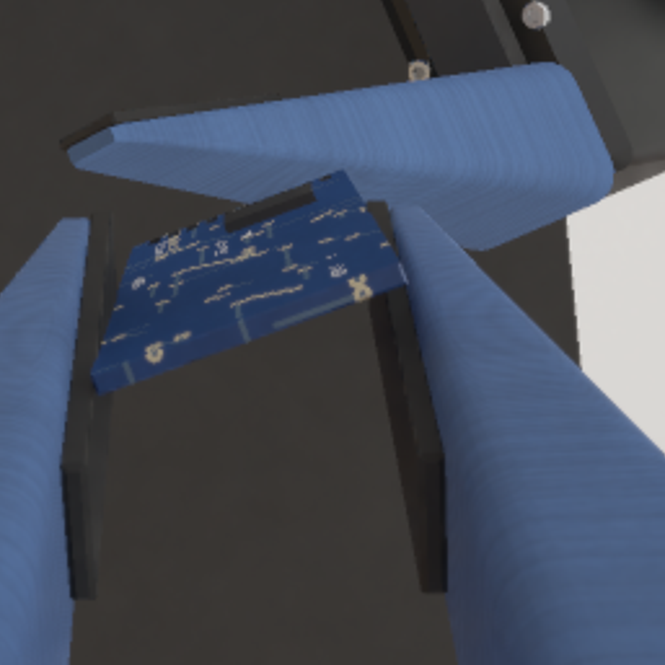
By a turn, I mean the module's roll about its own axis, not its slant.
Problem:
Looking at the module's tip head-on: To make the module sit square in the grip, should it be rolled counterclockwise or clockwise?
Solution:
Counterclockwise
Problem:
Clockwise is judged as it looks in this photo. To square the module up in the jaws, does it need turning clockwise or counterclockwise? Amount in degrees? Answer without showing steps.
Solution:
Clockwise, 18°
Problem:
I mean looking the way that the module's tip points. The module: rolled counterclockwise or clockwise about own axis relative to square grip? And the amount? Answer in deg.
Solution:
Counterclockwise, 18°
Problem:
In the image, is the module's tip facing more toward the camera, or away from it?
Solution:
Away
